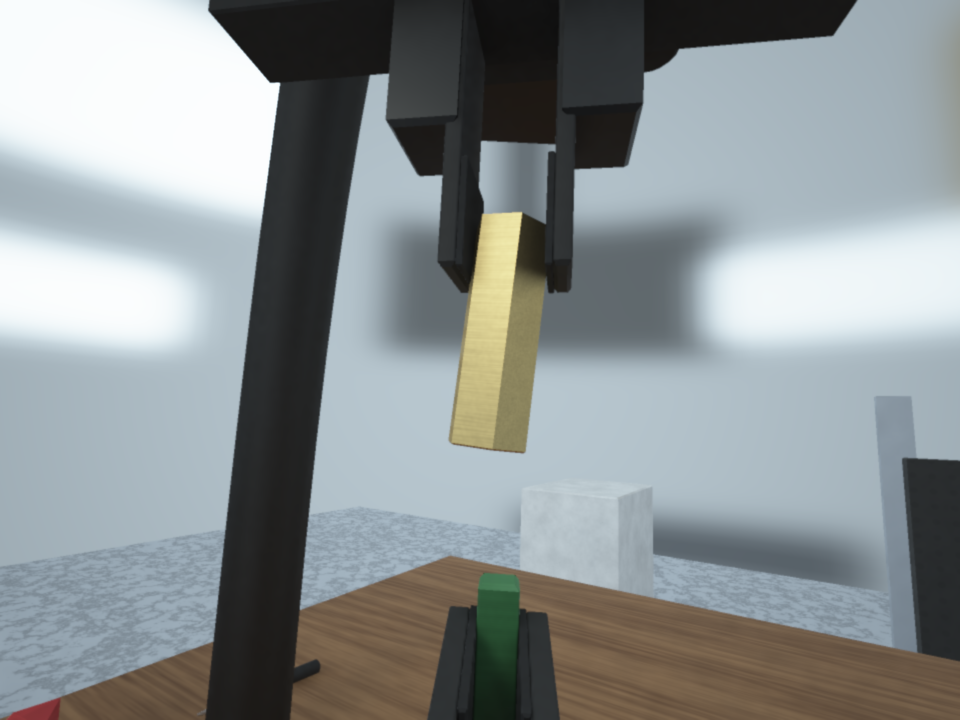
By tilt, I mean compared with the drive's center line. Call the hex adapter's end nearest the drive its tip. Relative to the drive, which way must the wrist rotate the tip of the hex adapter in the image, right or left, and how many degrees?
Right, 5 degrees

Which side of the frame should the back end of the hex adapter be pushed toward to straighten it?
Left

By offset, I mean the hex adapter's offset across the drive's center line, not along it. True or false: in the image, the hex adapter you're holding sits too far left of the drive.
True

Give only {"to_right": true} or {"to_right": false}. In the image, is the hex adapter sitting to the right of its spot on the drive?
{"to_right": false}

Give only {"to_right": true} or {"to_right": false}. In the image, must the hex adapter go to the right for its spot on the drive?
{"to_right": true}

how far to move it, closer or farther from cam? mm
closer, 7.6 mm

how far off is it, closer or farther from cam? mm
farther, 7.6 mm

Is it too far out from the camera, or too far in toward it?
Too far out from the camera, 7.6 mm.
